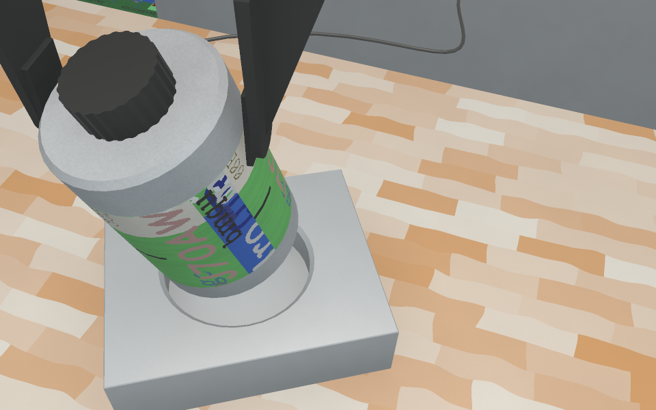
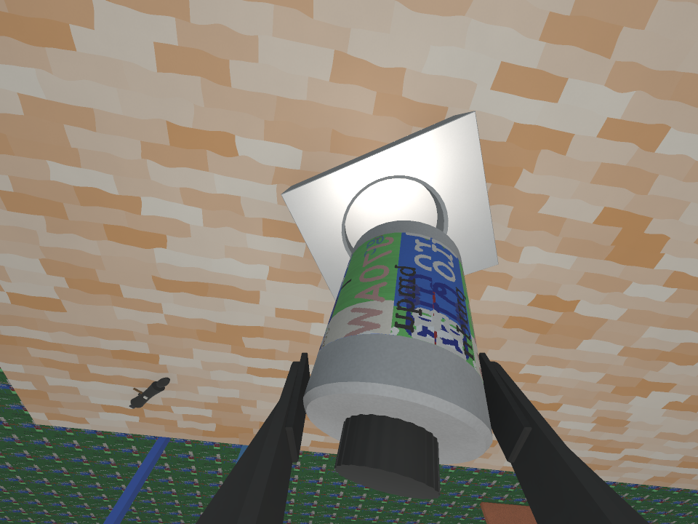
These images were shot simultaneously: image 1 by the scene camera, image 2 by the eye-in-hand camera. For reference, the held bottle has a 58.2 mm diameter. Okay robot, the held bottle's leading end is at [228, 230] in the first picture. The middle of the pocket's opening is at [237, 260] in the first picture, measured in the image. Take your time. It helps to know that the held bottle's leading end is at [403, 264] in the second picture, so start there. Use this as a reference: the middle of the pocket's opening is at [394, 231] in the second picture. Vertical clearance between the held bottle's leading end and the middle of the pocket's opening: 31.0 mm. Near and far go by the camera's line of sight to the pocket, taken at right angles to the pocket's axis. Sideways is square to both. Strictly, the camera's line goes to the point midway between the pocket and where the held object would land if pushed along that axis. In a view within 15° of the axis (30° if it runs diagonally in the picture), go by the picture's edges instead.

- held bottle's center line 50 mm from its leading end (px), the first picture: [175, 161]
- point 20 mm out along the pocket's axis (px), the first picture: [233, 231]
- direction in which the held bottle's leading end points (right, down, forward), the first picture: [0.21, 0.49, 0.85]
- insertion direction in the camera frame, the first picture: [-0.03, 0.68, 0.74]
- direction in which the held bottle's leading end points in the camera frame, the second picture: [0.21, -0.65, 0.73]
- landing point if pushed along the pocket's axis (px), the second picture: [394, 243]
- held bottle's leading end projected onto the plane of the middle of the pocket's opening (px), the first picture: [234, 276]
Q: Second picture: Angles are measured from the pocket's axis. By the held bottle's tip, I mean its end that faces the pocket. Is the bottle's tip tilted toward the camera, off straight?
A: Yes.
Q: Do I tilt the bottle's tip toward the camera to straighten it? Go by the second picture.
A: No.
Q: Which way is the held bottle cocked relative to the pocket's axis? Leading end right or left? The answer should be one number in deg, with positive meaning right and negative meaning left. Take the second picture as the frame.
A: 17.3
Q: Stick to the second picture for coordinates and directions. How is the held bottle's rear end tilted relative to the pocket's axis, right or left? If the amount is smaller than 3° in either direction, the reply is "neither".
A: left
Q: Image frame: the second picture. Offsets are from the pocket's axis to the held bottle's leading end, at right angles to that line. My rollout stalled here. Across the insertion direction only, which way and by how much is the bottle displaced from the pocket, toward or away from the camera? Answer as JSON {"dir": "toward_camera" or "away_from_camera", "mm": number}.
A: {"dir": "away_from_camera", "mm": 8.3}
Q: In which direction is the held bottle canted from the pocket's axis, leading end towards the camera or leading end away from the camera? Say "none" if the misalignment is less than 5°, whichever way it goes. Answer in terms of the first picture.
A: away
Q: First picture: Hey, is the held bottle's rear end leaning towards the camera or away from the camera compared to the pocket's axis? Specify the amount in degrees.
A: towards, 9.8°
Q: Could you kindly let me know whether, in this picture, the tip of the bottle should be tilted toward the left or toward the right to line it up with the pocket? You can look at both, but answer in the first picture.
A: The tip should be tilted toward the left.
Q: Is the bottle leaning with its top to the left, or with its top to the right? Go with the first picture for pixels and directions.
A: Top to the left
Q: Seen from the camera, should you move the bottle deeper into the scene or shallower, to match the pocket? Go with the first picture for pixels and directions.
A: Deeper
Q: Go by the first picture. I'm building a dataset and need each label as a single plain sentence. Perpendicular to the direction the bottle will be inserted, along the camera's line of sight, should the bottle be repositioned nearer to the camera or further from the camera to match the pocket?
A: It should be repositioned further from the camera.
